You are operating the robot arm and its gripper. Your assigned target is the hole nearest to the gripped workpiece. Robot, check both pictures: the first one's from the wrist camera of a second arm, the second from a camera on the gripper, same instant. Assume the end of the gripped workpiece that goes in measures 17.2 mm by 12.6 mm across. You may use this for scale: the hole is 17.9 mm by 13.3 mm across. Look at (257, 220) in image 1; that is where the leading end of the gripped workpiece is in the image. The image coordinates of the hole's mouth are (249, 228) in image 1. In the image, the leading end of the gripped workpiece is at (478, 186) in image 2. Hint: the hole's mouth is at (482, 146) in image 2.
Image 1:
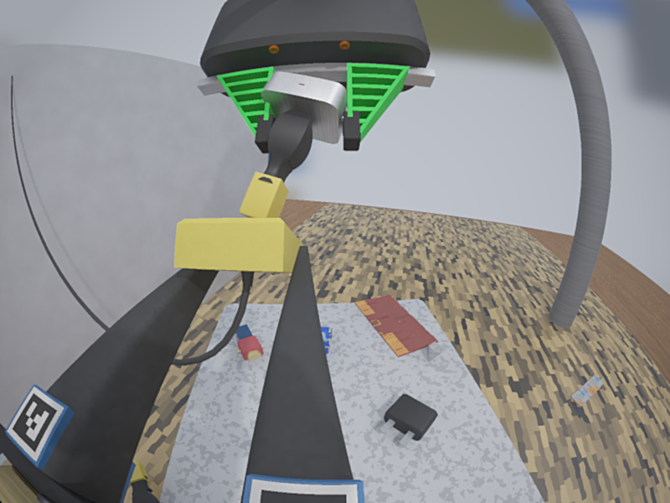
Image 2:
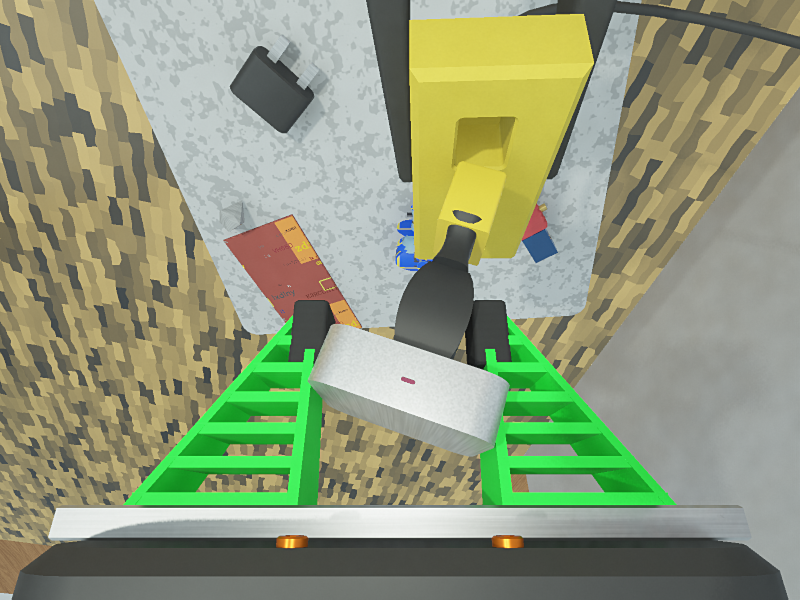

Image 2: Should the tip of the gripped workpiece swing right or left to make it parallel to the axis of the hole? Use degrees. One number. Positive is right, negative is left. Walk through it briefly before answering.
Tip at (478, 186)
50 mm back along its center line: (420, 359)
If it were straight, that would be at (491, 371)
The difference has a component of 69.2 px left
At about 4.44 px/mm, that's 69.2 / 4.44 = 15.6 mm
Its rear end leans asin(15.6 / 50) = 18° that way, so its tip points right
Answer: -18

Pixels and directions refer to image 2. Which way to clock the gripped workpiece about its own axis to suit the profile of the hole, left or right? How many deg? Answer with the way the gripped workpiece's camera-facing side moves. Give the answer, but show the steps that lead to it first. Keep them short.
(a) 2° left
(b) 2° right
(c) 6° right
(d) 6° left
Across its tip, its midline runs from (456, 180) to (500, 192)
Matched to the hole, that would run from (456, 181) to (500, 192)
So it's rolled about 2° right
Answer: a

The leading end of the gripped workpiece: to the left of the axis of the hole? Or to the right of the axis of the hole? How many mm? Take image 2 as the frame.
1.9 mm left

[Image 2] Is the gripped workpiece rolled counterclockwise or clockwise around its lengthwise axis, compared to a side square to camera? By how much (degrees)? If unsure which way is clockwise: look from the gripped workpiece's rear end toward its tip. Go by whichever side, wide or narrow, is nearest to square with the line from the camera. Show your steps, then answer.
Across its tip, its midline runs from (456, 180) to (500, 192)
Square to the camera, that would run from (456, 180) to (500, 193)
So it's rolled about 2° counterclockwise
Answer: 2° counterclockwise

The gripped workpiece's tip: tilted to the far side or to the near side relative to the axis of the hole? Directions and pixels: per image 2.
far side

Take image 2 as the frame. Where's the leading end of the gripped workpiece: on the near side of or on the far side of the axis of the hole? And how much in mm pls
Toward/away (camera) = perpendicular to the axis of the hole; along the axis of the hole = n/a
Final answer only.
9.4 mm to the far side

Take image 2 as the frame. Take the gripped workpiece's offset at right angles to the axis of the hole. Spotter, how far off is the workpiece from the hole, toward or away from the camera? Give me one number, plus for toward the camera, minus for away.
-9.4 mm

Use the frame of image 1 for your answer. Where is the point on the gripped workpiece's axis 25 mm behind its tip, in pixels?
(278, 168)

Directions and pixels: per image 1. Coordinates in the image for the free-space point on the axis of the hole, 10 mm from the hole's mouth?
(251, 204)

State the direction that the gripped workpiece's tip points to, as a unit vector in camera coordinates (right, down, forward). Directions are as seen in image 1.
[-0.33, 0.94, -0.10]

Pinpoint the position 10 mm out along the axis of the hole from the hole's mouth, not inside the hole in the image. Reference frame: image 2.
(485, 178)

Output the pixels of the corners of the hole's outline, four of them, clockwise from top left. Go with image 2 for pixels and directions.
(459, 120), (516, 118), (503, 168), (453, 169)

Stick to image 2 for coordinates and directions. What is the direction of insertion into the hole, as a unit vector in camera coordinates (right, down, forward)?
[0.01, -0.93, 0.38]

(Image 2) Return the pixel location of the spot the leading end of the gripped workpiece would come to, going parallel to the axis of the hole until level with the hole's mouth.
(477, 170)

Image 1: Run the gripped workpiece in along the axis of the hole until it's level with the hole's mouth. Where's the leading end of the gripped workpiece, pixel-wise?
(256, 232)
